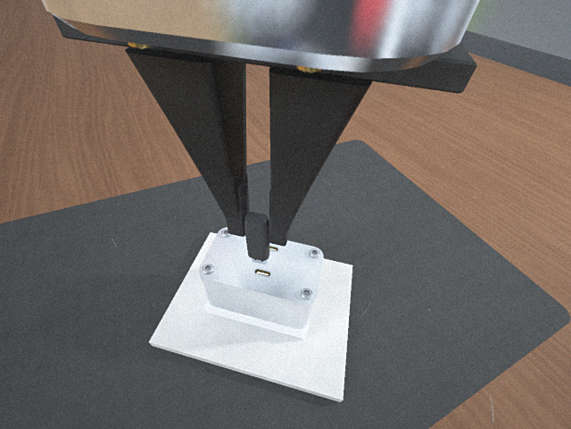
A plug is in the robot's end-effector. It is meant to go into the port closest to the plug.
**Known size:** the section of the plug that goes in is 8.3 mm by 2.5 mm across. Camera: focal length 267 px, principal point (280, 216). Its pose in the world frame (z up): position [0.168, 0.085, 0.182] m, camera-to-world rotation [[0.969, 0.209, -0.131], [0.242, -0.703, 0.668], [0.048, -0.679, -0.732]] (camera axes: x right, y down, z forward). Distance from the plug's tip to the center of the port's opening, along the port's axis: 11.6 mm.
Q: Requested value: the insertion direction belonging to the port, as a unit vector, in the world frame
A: [0.00, 0.00, -1.00]
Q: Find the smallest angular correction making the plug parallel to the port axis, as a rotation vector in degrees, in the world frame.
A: [-3, 1, 0]
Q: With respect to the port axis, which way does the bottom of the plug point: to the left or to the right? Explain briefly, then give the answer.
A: Bottom at (259, 261)
30 mm back along its center line: (256, 225)
If it were straight, that would be at (258, 223)
The difference has a component of 2.0 px to the left
At about 2.32 px/mm, that's 2.0 / 2.32 = 0.9 mm
Its top leans asin(0.9 / 30) = 2° that way, so its bottom points to the right
So: right
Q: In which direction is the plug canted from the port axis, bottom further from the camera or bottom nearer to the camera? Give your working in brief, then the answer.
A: If it were straight, the plug would be seen about 33° from end-on
It's seen about 31° from end-on
Its top leans 33 - 31 = 2° nearer to the camera, so its bottom points further from the camera
So: further
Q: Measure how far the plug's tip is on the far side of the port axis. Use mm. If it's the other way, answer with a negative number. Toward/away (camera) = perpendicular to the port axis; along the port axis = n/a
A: -0.3
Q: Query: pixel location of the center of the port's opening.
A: (262, 272)
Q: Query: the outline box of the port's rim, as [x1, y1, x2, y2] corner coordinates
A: [254, 269, 270, 276]
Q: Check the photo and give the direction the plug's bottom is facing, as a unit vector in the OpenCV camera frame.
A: [-0.02, 0.65, 0.76]
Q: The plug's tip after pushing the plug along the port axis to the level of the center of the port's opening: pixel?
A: (259, 273)
